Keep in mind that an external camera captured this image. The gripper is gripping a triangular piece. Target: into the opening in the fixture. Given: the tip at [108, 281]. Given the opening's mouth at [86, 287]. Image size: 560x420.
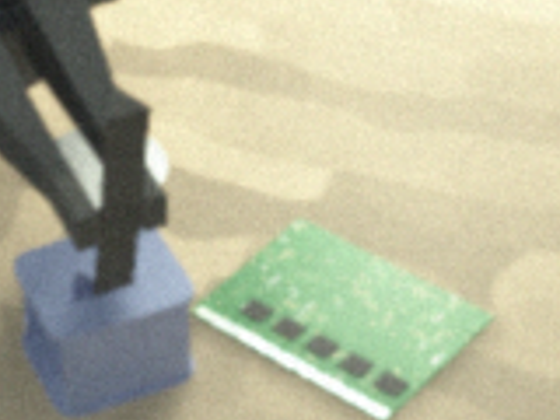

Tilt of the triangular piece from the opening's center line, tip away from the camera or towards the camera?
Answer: away
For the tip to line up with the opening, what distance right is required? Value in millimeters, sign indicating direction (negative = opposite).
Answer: -7.3
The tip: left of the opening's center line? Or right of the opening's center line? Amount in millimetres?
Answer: 7.3 mm right
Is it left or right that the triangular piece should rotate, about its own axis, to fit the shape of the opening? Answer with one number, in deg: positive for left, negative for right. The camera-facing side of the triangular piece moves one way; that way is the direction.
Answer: -1.1
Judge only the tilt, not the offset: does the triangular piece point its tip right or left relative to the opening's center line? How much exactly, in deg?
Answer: 4.5° left
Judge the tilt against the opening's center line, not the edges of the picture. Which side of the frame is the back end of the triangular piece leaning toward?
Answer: Right
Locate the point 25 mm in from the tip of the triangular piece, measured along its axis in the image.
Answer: [112, 235]
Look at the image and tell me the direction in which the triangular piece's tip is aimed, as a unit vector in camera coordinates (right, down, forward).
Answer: [0.03, 0.55, 0.84]
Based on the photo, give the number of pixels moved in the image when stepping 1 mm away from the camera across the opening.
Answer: 2.1
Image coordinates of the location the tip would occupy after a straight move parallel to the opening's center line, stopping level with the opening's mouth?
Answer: [109, 289]
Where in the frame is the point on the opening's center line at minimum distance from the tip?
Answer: [86, 280]
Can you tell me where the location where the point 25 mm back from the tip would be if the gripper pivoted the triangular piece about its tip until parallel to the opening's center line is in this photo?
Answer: [105, 225]
